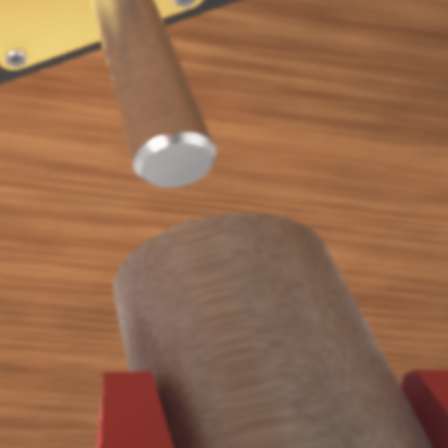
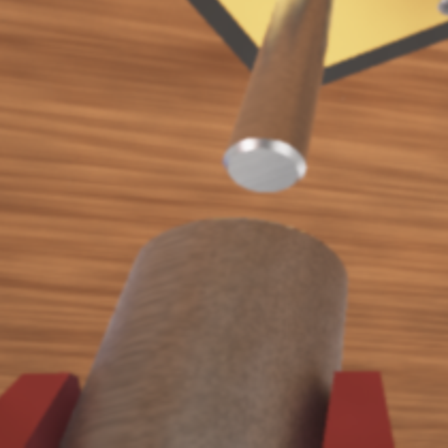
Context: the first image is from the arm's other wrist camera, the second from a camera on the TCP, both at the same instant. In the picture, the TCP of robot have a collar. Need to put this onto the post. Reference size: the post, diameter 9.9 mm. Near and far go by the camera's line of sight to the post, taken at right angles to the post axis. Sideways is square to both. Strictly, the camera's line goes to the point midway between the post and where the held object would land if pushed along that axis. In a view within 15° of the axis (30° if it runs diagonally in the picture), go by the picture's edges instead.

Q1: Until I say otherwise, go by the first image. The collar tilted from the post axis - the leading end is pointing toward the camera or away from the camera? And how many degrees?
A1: 0°
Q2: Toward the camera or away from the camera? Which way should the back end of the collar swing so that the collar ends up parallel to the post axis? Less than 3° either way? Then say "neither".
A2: neither
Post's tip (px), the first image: (177, 165)
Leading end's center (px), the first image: (217, 273)
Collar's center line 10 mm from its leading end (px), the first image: (260, 394)
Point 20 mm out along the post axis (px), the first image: (243, 364)
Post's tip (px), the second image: (263, 171)
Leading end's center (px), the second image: (244, 277)
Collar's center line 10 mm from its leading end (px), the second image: (216, 395)
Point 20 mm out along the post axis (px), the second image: (213, 365)
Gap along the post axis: 12 mm
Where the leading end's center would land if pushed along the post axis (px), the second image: (269, 173)
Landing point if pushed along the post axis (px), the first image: (181, 168)
